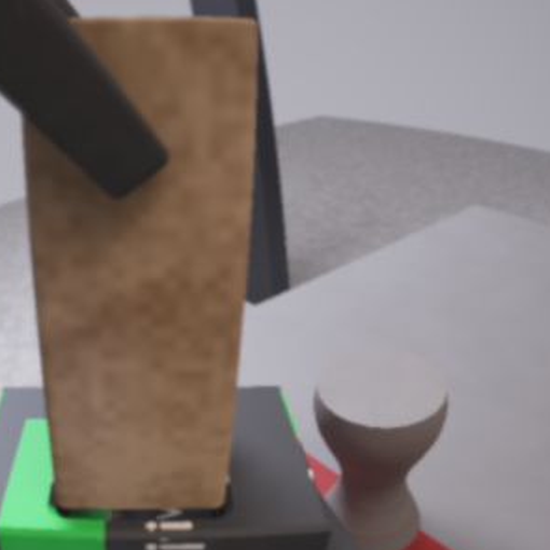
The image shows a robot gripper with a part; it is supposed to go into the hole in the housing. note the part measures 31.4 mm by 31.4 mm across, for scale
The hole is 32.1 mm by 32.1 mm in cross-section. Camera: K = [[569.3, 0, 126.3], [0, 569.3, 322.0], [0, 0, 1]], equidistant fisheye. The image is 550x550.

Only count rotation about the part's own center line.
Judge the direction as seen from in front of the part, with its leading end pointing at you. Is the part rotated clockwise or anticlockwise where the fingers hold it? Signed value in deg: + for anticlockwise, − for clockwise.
0

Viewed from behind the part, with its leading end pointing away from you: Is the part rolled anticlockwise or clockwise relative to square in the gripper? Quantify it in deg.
0°
